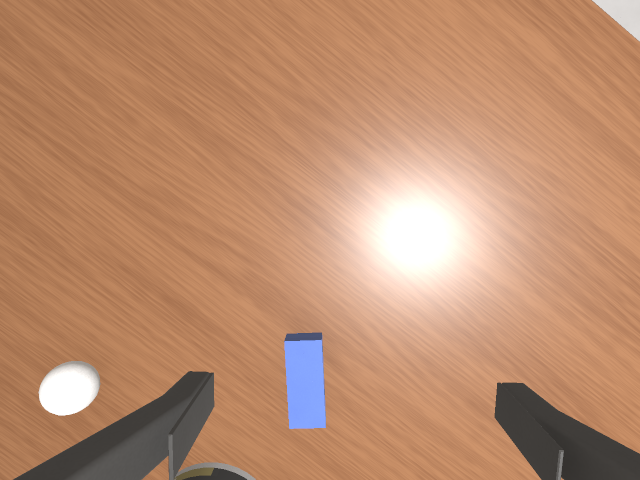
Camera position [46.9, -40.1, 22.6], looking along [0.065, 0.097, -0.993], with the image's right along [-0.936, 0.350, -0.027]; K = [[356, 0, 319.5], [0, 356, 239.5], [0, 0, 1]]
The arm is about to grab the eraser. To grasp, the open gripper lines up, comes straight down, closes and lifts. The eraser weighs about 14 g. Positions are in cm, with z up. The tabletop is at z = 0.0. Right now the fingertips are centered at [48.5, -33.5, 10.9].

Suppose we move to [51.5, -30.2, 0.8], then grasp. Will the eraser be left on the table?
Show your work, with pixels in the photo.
Open fingertips: [241, 365] and [392, 371]
Their height above the table: 0.8 cm
Way in: clear.
The fingers overlap it by 0.5 cm from their tips.
Width at the pads: 2.3 cm
Once gripped, the pads press on it head-on.
Weight: about 14 g
Center of mass: [305, 380], 0.9 cm horizontally from the middle of where it's gripped
The pads can hold that.
Answer: No.

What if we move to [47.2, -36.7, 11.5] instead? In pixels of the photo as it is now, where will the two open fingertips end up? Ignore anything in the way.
[207, 296] and [513, 305]

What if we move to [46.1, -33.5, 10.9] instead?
[276, 367] and [562, 377]

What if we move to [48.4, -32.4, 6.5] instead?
[254, 359] and [461, 366]

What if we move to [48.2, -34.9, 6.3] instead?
[240, 309] and [446, 316]

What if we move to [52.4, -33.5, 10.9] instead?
[113, 424] and [387, 435]

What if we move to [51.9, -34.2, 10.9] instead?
[118, 403] and [394, 413]

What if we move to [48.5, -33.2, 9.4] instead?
[229, 375] and [479, 384]

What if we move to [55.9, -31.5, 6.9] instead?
[116, 431] and [318, 439]
